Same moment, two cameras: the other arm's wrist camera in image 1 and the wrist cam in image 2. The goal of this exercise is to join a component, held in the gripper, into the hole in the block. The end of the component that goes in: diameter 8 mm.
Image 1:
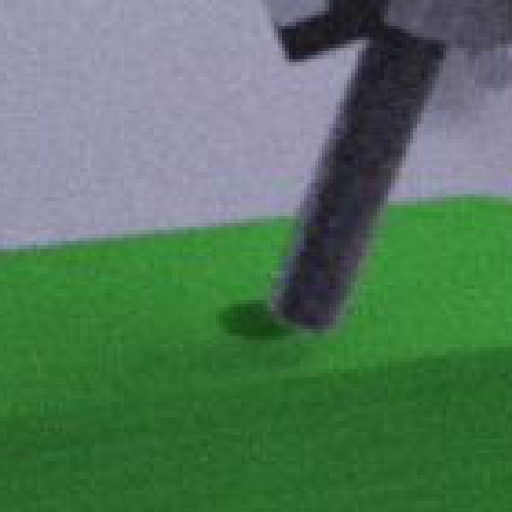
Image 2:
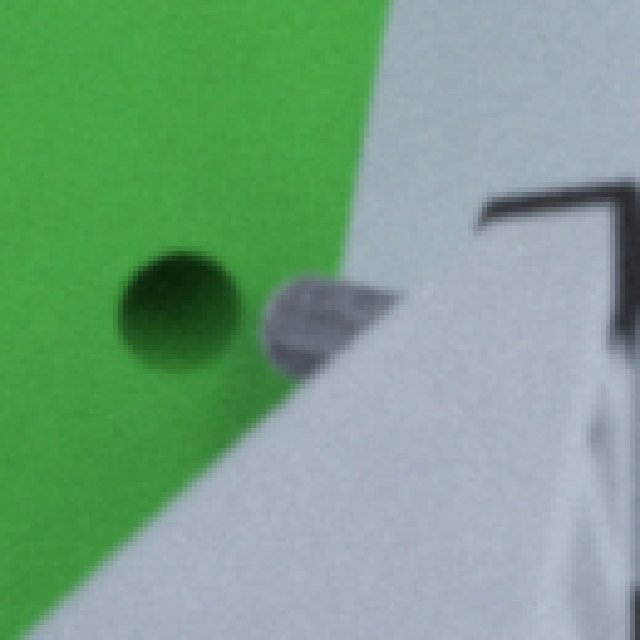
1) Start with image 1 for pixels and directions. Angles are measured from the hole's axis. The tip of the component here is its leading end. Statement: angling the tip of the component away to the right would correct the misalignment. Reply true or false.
true
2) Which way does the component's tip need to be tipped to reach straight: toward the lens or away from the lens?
Toward the lens, by 10°.
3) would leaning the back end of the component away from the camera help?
yes
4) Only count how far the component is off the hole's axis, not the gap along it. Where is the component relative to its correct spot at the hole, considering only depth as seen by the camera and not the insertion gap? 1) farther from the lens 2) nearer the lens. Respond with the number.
2
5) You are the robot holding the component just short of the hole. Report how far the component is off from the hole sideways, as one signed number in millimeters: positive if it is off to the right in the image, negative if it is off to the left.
+4.3 mm
